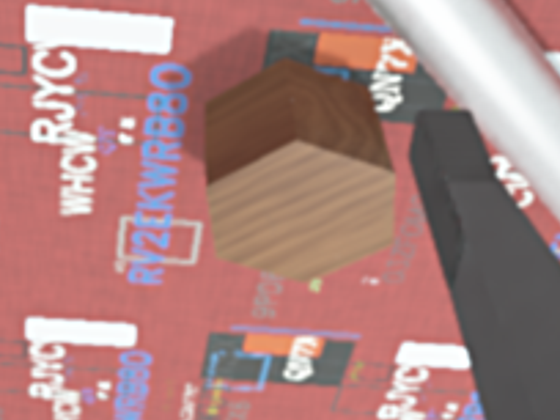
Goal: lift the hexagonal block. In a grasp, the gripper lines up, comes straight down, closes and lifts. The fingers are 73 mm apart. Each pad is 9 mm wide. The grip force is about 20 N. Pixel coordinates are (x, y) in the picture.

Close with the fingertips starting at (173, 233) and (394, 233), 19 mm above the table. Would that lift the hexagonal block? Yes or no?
No
